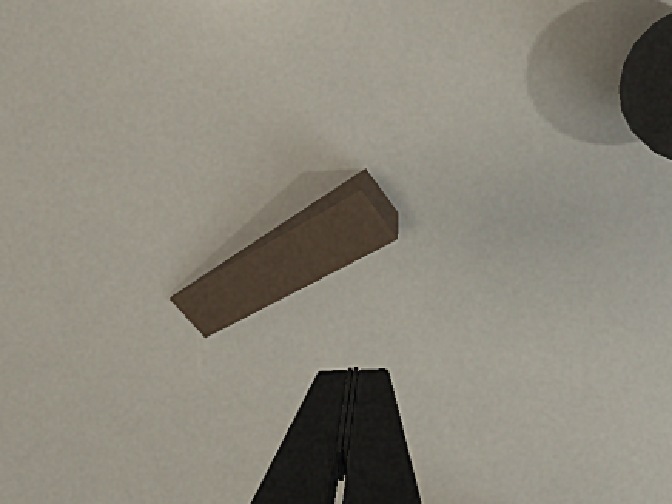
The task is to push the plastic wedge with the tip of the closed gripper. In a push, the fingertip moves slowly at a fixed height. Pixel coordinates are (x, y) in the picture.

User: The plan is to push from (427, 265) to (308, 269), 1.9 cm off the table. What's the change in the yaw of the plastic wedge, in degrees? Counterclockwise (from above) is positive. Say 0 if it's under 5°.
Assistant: 0
